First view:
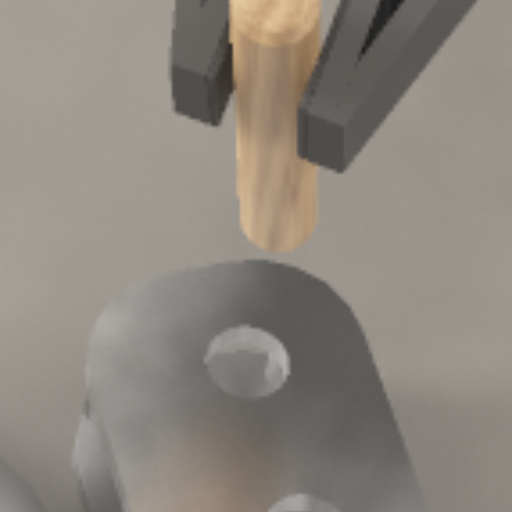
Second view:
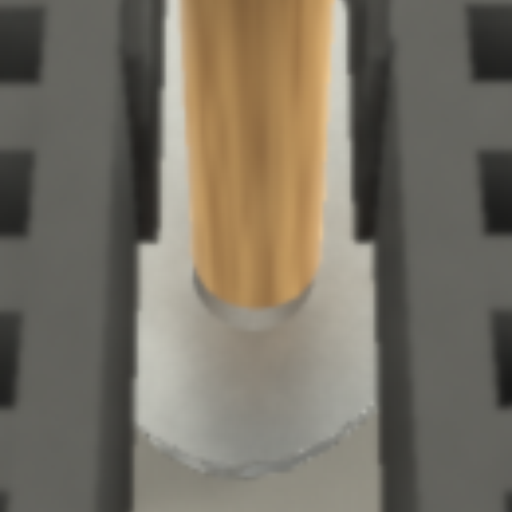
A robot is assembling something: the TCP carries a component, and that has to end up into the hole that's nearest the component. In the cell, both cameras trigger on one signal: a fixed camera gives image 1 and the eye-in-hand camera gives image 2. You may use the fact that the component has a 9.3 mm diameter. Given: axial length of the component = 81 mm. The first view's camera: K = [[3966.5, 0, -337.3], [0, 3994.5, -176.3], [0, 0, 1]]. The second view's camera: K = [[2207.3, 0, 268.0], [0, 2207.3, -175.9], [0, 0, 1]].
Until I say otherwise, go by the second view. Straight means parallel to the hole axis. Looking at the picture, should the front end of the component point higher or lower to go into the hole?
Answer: higher
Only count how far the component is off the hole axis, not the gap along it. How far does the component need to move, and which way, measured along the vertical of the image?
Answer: 3.2 mm toward the top
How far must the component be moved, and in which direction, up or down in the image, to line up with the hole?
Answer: 3.2 mm up
